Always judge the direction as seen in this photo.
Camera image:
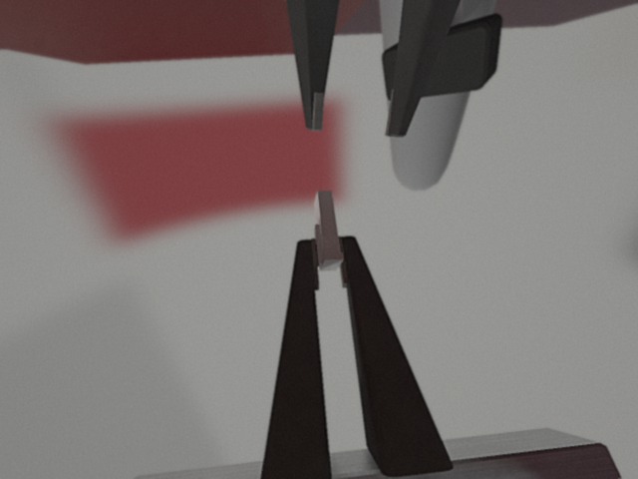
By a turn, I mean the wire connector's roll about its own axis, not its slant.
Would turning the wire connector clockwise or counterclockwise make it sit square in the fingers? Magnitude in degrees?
10 deg counterclockwise
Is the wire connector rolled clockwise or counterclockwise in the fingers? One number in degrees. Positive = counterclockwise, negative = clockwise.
-10
